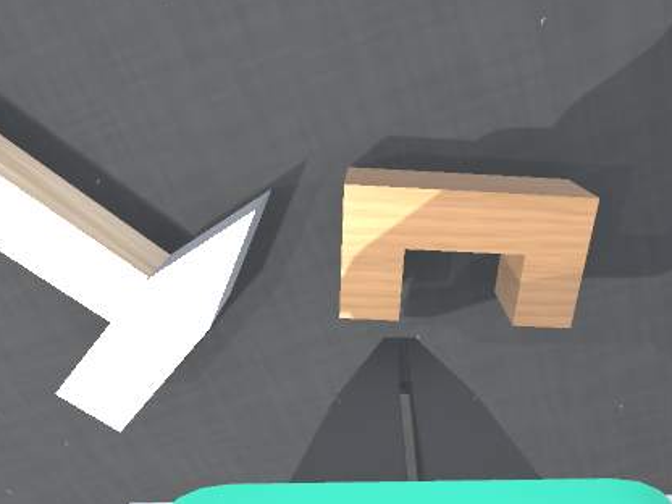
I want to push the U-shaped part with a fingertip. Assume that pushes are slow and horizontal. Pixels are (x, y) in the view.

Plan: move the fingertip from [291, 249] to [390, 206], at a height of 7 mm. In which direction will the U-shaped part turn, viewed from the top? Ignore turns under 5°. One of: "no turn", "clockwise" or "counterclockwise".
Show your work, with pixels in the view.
In the view, it goes mostly right.
The center of mass is at [458, 235]. Projected to the push's height, it's at [455, 230].
The push's line passes above the center of mass.
Pushing right, above the center of mass, turns it clockwise.
Answer: clockwise
